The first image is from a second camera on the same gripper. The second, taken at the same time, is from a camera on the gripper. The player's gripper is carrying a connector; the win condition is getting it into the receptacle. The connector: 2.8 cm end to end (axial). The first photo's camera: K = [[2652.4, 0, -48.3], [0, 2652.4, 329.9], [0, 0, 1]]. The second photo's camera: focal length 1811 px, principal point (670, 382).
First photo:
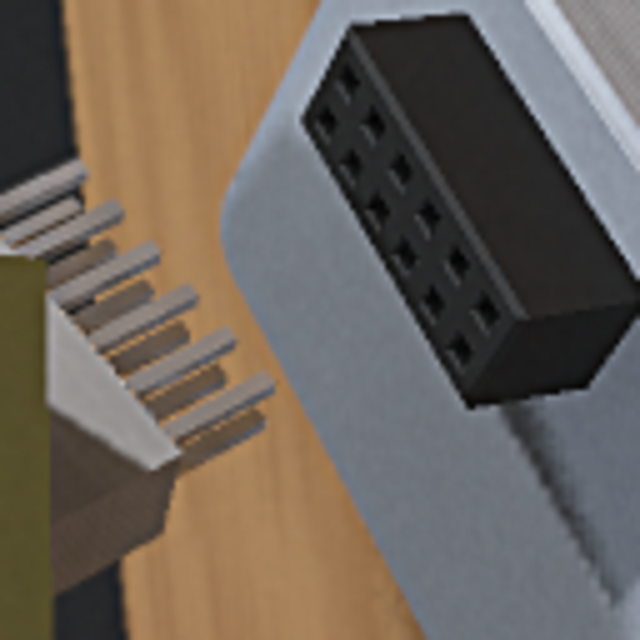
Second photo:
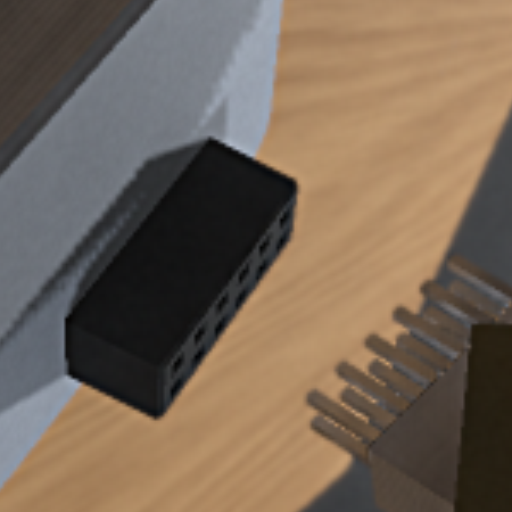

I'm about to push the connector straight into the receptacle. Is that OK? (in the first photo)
No. Swing the connector's rear end 17° up in the image, pivoting on its tip. Roll it 2° clockwise, as seen from its rear end. Move the connector 2.5 mm up in the image and 4.0 mm towards the camera. Then guide it straight in.
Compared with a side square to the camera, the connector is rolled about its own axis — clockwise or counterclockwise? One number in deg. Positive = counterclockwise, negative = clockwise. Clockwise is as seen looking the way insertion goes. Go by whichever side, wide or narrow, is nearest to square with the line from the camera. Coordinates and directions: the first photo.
28
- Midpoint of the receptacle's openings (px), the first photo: (402, 214)
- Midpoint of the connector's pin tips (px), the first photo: (169, 291)
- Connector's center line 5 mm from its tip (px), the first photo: (98, 329)
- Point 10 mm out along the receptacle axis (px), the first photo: (253, 235)
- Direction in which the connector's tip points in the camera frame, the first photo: [0.83, -0.42, 0.36]
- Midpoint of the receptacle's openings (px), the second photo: (232, 299)
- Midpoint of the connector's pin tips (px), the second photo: (384, 339)
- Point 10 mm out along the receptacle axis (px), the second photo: (338, 353)
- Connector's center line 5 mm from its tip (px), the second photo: (431, 368)
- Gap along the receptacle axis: 13.5 mm
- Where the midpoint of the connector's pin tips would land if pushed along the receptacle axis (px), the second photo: (237, 265)
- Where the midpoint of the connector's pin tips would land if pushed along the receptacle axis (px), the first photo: (369, 262)
